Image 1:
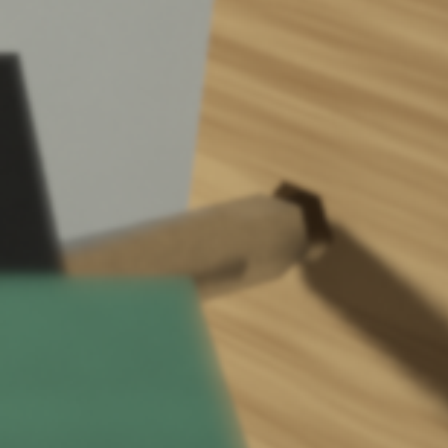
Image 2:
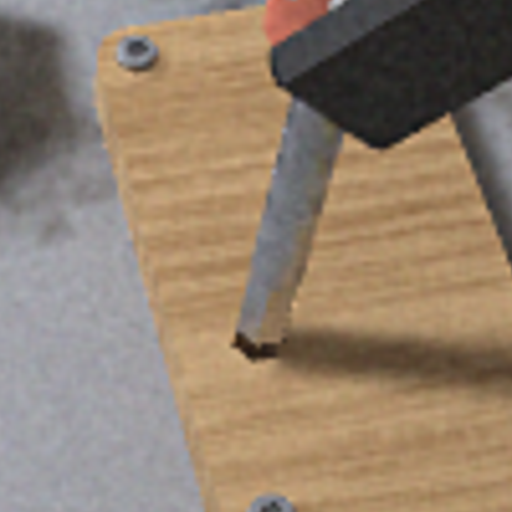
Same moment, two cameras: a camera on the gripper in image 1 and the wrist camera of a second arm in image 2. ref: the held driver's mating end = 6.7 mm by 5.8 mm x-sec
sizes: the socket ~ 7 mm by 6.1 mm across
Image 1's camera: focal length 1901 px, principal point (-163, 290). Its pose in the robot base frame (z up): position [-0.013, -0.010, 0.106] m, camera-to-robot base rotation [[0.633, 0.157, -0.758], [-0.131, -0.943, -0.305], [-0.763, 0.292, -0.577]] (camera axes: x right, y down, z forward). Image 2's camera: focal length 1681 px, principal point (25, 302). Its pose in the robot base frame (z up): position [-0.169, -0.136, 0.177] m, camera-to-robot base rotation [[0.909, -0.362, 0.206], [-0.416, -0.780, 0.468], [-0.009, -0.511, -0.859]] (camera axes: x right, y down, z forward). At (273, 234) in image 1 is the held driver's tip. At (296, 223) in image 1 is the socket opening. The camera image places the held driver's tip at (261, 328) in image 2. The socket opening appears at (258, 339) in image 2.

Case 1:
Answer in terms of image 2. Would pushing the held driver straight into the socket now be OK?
No. Tilt the held driver's tail end 14° to the near side, pivoting on its tip. Then slide it straight in.
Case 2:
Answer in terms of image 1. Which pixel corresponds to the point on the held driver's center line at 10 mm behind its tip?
(206, 253)
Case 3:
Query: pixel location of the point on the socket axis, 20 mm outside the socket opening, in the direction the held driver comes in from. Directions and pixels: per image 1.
(119, 301)
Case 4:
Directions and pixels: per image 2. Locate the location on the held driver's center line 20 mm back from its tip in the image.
(292, 210)
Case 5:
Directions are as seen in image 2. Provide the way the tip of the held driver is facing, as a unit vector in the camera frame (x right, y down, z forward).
[-0.08, 0.69, 0.72]
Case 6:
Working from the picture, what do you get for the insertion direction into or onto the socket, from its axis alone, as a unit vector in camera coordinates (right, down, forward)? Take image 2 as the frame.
[0.01, 0.51, 0.86]
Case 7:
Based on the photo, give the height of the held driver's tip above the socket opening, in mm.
2.8 mm
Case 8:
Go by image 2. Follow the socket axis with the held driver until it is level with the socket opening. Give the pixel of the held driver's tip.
(258, 339)
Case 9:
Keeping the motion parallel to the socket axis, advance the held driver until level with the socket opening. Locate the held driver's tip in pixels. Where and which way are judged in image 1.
(296, 224)
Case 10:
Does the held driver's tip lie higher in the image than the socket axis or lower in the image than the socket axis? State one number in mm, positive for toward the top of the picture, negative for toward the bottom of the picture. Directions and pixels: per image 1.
-0.1
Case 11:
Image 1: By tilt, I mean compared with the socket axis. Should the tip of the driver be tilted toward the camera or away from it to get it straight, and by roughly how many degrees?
Toward the camera, 13°
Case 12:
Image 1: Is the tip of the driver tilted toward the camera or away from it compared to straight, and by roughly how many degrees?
Away from the camera, 13°
